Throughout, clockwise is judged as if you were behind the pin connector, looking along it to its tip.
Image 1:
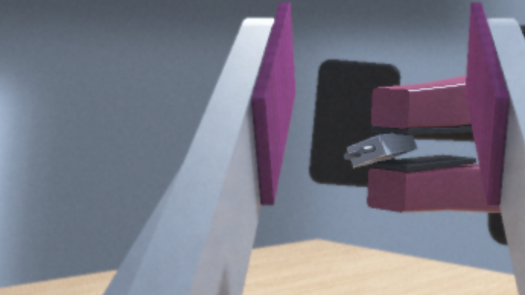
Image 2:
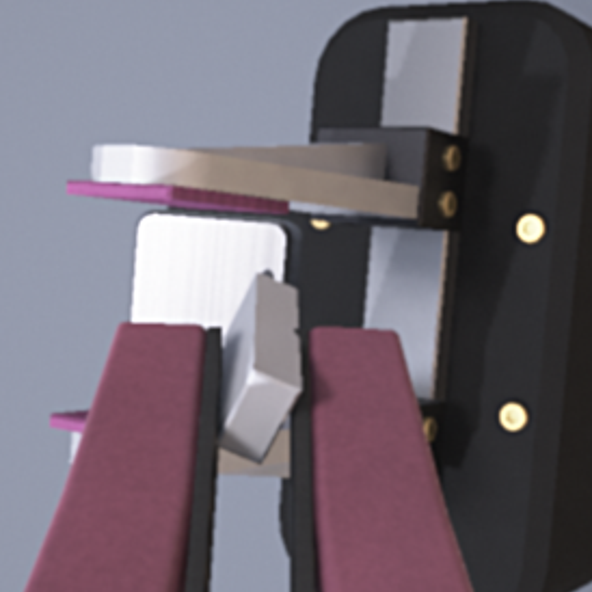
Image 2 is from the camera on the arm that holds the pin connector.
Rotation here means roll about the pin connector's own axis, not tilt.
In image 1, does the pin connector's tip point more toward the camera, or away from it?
toward
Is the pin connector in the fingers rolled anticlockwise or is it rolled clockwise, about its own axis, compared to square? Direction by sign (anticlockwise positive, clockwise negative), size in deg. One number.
-23
